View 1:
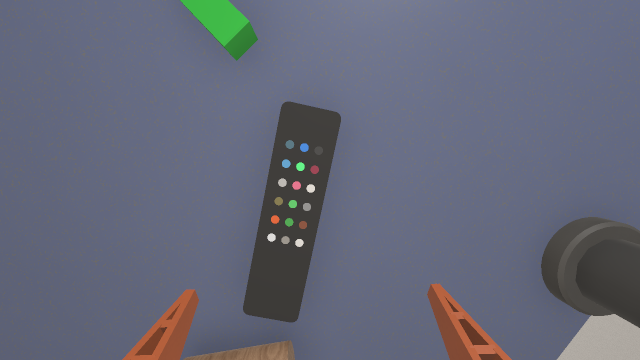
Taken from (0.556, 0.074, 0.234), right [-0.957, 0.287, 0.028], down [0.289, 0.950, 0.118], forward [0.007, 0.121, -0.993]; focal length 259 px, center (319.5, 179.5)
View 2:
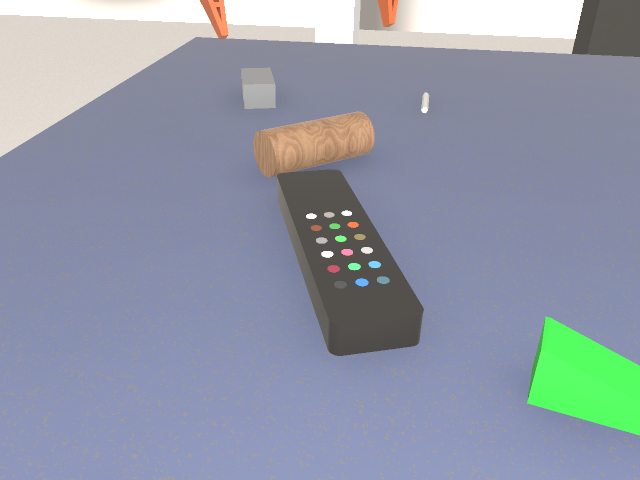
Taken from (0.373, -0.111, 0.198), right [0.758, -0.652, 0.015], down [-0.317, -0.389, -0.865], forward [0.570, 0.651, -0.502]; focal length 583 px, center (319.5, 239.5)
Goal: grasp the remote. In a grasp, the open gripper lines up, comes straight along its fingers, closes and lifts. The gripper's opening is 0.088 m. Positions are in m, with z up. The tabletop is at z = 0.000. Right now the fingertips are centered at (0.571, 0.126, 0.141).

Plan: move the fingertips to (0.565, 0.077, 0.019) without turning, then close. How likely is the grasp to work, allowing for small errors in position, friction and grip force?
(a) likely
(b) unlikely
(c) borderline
c

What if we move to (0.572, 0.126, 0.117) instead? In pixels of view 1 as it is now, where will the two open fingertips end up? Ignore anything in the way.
(218, 266) and (405, 262)

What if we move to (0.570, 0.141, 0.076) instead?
(253, 258) and (391, 256)

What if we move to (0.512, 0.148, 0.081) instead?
(346, 245) and (486, 242)

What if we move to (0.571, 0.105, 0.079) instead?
(231, 206) and (376, 204)

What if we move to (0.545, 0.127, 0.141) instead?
(265, 278) and (496, 273)

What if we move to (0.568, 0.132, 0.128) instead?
(224, 289) and (427, 285)

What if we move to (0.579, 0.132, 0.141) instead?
(182, 316) and (412, 310)

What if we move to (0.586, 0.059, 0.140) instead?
(90, 133) and (343, 131)
